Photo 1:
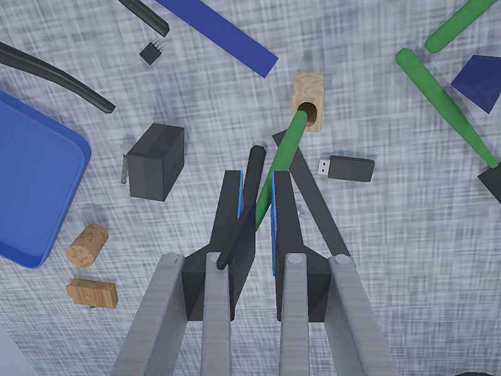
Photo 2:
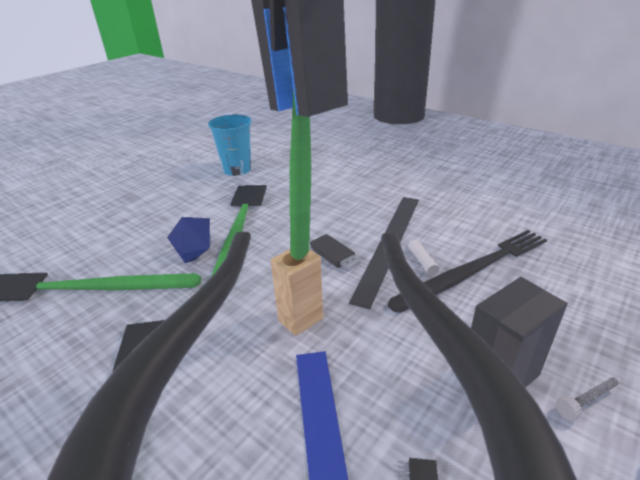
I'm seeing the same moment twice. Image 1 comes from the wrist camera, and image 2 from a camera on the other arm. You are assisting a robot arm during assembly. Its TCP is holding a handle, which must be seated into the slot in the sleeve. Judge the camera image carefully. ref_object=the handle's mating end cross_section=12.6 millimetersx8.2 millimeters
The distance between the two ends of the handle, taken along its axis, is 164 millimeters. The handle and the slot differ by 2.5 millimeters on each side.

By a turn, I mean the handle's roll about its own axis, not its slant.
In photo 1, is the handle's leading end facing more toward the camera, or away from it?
Away
